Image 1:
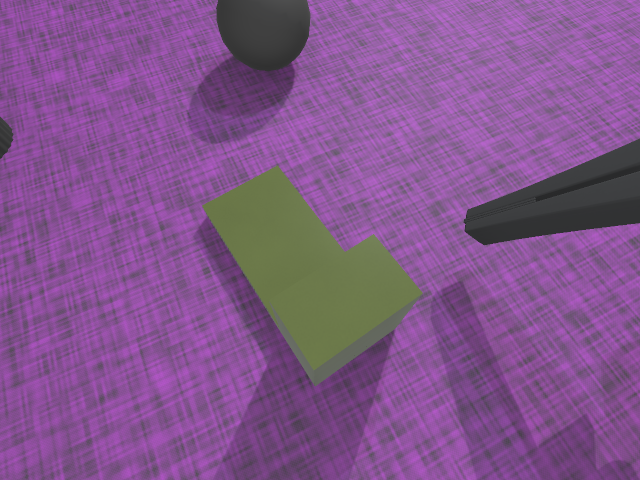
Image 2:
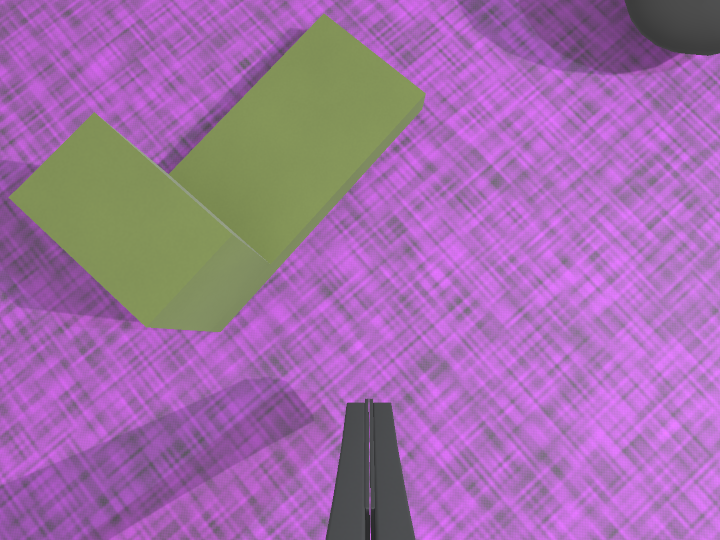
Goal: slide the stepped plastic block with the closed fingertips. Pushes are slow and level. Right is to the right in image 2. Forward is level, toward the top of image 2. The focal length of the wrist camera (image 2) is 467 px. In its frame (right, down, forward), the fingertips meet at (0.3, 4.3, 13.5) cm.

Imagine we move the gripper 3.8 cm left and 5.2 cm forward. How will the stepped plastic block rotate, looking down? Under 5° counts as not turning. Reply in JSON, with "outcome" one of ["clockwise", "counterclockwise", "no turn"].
{"outcome": "no turn"}

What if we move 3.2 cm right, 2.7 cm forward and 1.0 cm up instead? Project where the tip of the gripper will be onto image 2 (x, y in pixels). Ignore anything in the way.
(485, 324)

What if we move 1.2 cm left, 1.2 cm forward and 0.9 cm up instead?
(325, 377)

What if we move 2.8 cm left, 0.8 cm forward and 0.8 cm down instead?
(279, 385)

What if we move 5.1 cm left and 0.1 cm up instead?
(192, 418)
